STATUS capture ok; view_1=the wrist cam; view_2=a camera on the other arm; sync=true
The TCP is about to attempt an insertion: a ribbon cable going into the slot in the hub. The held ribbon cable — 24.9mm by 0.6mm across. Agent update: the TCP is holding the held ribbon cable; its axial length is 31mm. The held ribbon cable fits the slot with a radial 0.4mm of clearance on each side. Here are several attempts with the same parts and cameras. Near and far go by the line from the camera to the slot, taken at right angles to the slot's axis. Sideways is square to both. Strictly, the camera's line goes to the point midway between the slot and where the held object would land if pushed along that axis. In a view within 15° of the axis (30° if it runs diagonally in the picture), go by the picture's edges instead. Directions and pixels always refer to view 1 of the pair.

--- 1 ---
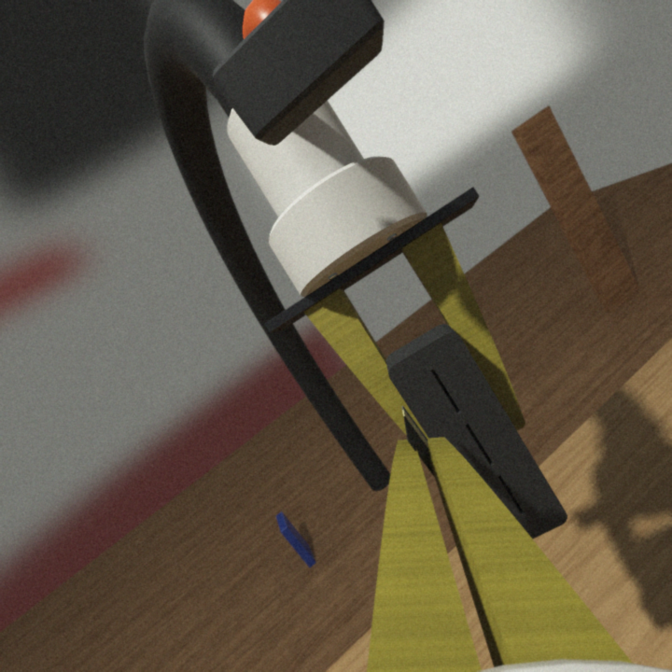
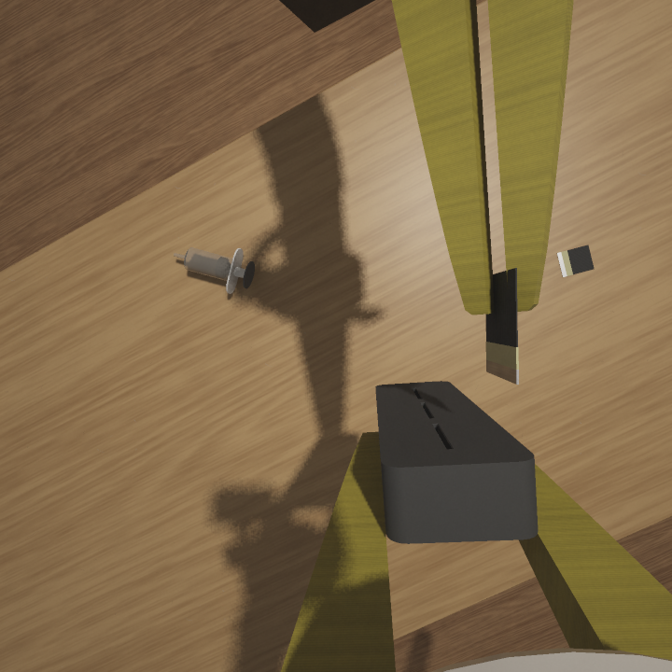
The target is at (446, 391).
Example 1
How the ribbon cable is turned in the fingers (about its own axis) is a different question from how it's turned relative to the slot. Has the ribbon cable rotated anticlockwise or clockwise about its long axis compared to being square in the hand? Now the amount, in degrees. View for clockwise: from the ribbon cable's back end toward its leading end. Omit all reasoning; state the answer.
31° anticlockwise
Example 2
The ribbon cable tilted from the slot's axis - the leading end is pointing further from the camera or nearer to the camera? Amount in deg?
0°
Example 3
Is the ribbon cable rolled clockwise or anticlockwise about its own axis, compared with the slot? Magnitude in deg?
3° anticlockwise
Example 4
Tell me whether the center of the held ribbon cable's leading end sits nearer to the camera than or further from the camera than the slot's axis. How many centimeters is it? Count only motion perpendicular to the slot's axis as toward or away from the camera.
0.40 cm further
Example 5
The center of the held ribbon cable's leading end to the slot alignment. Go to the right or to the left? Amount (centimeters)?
1.82 cm right
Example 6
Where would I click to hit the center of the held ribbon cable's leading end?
(417, 427)

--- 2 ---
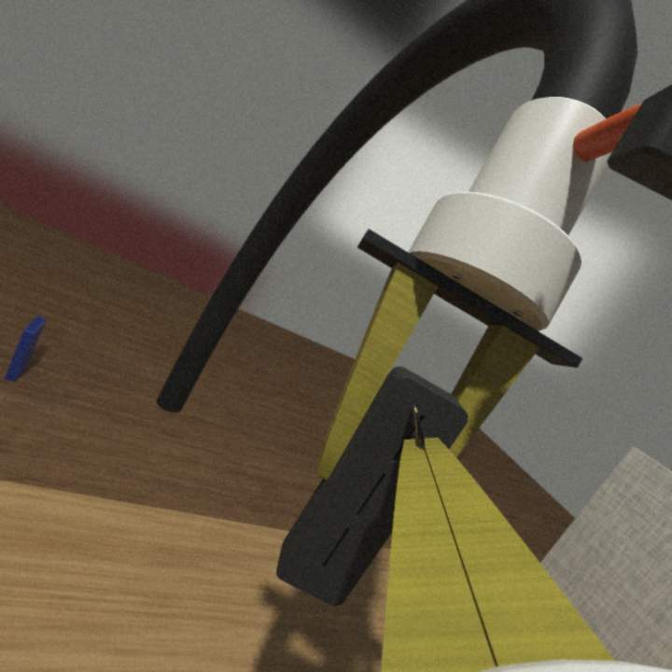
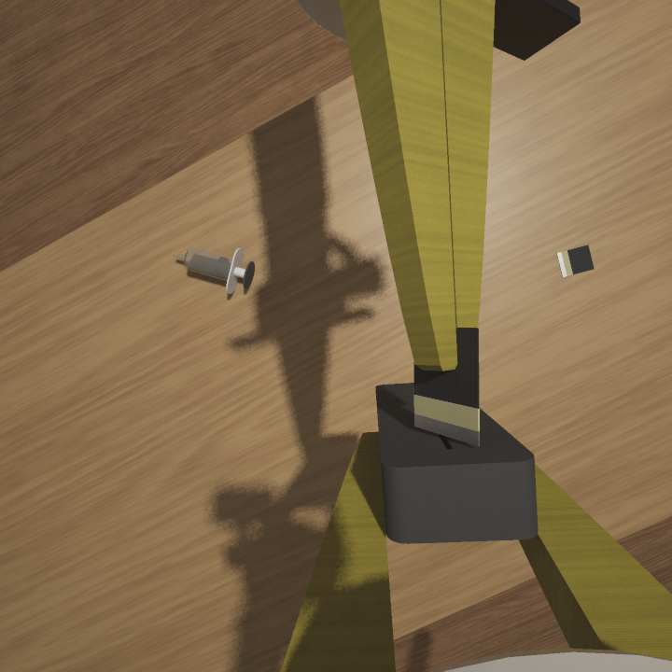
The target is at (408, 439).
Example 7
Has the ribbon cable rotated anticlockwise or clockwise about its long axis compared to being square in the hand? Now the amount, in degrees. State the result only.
0°
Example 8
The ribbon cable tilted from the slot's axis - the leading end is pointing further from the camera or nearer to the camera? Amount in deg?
2° further
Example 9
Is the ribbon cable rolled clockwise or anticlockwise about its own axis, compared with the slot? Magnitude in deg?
35° anticlockwise
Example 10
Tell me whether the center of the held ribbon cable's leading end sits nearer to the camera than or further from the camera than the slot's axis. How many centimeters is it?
0.35 cm nearer
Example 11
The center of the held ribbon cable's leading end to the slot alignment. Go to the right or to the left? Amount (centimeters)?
0.45 cm left
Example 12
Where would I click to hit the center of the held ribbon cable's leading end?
(415, 430)
